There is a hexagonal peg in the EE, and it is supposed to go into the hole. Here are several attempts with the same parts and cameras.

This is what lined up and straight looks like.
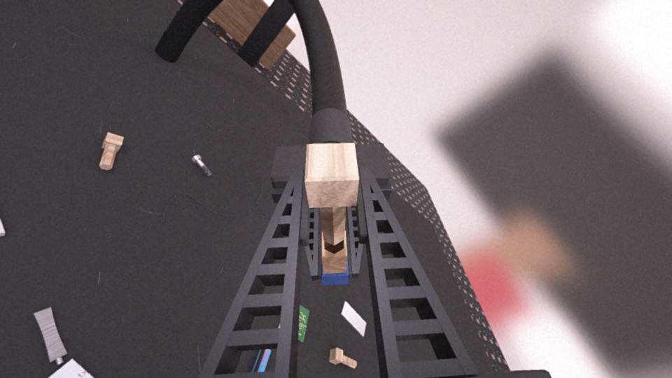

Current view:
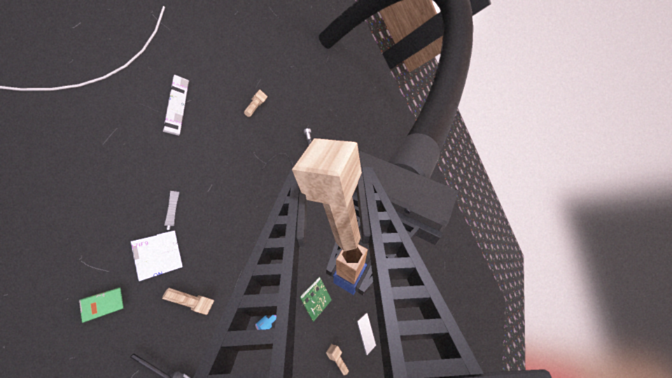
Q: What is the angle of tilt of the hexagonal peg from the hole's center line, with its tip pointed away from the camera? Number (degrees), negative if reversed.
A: -5
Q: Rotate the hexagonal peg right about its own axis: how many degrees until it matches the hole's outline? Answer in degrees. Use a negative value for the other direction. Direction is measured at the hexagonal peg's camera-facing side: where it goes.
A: -10
